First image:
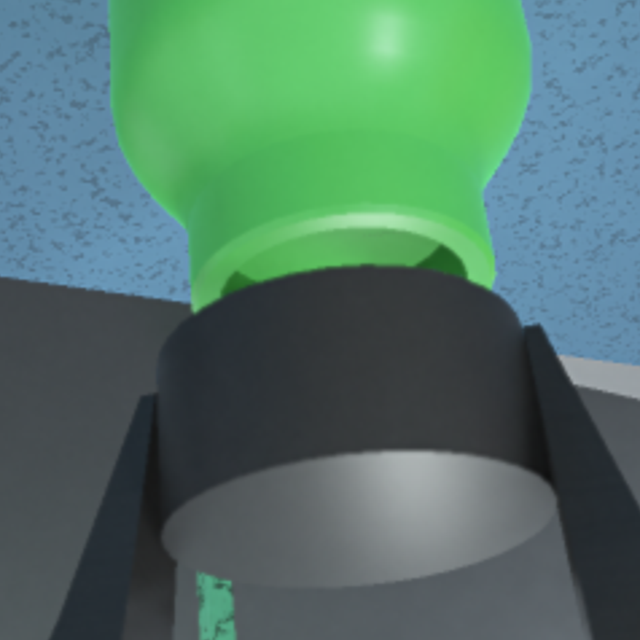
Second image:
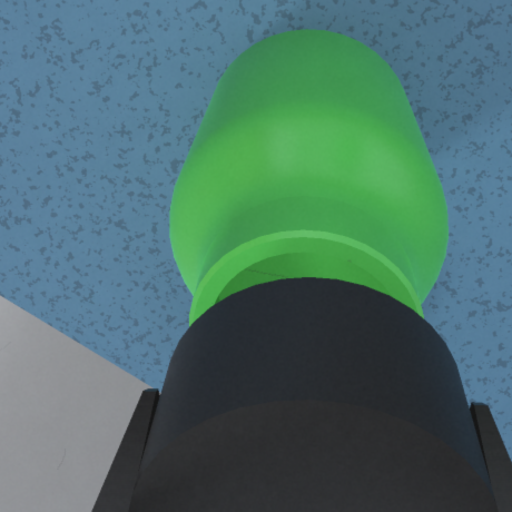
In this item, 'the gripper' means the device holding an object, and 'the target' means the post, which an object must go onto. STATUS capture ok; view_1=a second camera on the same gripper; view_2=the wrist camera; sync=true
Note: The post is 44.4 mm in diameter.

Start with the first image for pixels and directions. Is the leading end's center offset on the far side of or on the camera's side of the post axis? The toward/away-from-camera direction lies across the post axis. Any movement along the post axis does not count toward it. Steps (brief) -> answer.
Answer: The first image: leading end at (337, 361), post at (342, 298)
The second image: leading end at (312, 400), post at (305, 335)
Let g be the gap along the axis, d the offset away from the first image's camera, and s the offset to the right in the first image
s ≈ -1.7 mm
In the first image it looks 8.7 mm out along the axis: 0.86 g + 0.51 d = 8.7
In the second image it looks 10.3 mm out along the axis: 0.65 g - 0.75 d - 0.1 s = 10.3
Solving: g = 12.0 mm, d = -3.1 mm
Answer: Camera's side
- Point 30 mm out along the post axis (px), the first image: (365, 489)
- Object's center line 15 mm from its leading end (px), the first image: (349, 460)
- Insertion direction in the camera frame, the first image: [-0.05, -0.89, 0.45]
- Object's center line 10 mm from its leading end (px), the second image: (312, 451)
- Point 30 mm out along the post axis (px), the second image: (303, 482)
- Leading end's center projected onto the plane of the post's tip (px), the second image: (312, 350)
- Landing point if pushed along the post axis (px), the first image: (329, 288)
